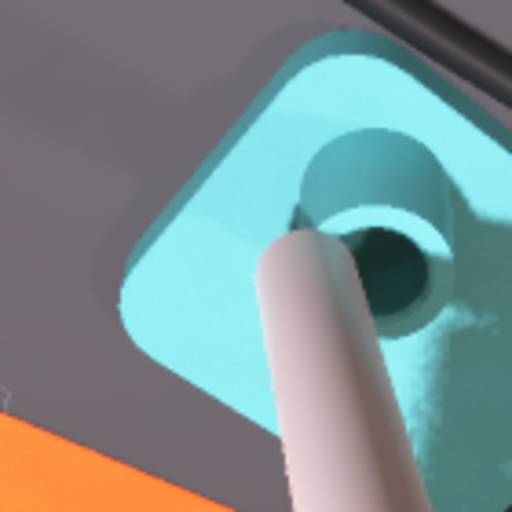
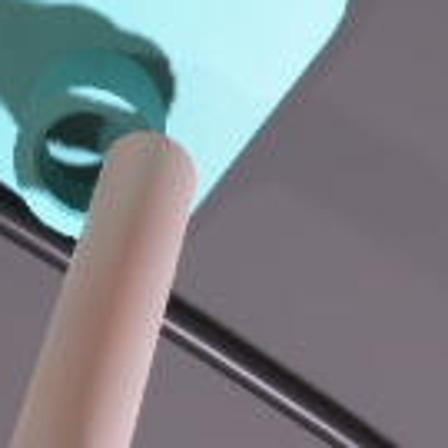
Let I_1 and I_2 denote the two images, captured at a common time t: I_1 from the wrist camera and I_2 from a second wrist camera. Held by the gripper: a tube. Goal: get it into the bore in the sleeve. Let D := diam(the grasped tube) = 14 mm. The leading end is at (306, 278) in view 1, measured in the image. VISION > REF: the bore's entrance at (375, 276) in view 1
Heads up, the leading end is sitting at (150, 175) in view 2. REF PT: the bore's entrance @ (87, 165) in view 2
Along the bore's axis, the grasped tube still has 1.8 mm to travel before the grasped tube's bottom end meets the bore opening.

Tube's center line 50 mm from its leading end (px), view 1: (346, 447)
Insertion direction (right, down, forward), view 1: [0.00, -0.73, 0.69]
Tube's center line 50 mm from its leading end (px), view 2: (87, 389)
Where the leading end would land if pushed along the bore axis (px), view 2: (150, 171)
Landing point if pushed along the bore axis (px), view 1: (306, 271)

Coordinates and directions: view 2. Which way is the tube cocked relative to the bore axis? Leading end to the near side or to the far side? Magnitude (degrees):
Near side, 13°

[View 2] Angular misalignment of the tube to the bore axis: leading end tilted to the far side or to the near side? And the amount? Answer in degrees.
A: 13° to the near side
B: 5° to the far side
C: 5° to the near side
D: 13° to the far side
A

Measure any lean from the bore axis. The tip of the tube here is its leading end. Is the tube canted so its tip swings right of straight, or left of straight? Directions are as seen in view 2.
Right

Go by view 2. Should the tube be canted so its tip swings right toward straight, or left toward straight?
Left

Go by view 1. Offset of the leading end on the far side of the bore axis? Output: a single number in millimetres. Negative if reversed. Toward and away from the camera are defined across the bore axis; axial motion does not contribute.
-0.6

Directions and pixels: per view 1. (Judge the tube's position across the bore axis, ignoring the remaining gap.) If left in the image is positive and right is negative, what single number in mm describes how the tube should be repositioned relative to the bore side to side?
-9.4 mm

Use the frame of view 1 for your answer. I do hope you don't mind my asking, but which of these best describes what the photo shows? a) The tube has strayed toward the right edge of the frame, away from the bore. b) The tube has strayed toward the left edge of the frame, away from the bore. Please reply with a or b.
b
